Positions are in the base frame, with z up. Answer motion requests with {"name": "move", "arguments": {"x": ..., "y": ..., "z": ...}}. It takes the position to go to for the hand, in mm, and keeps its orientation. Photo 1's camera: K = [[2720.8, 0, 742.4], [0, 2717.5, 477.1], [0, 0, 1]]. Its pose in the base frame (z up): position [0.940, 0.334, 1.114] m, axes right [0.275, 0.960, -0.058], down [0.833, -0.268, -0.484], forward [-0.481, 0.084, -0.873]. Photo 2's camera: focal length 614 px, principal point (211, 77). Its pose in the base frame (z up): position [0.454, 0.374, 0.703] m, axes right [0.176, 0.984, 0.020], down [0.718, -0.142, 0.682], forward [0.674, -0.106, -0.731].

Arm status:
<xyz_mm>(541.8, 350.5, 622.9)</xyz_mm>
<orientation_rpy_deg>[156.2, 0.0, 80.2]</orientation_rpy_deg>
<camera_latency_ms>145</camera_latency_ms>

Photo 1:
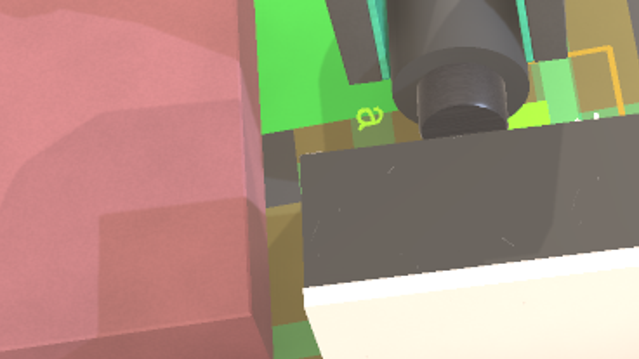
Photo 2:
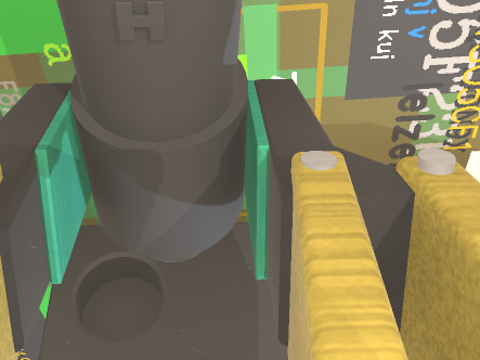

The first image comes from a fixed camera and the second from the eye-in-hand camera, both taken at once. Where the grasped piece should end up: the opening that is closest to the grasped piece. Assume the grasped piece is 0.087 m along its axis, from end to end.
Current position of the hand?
(541.8, 350.5, 622.9)
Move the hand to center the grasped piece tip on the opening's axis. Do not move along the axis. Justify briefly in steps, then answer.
Now at (541.8, 350.5, 622.9)
Move by (-2.4, -13.9, 3.6)
x: 541.8 - 2.4 = 539.4
y: 350.5 - 13.9 = 336.6
z: 622.9 + 3.6 = 626.5
Final answer: {"name": "move", "arguments": {"x": 539.4, "y": 336.6, "z": 626.5}}
